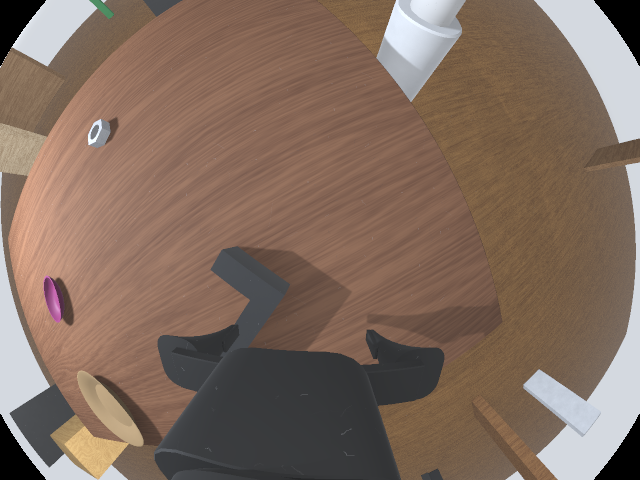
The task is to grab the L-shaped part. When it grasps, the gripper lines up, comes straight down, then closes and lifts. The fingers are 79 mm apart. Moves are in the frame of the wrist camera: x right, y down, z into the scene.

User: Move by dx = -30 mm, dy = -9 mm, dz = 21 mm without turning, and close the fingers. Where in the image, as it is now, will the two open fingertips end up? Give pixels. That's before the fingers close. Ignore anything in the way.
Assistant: (210, 303) and (317, 311)

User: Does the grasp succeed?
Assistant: No

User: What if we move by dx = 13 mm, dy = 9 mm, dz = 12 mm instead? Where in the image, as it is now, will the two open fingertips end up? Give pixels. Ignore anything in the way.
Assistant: (263, 337) and (380, 338)

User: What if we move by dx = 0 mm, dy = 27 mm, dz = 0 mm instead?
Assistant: (243, 365) and (363, 370)

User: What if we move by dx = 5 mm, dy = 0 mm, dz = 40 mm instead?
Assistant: (261, 311) and (362, 313)

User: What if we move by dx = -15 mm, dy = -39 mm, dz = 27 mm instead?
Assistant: (230, 264) and (339, 268)
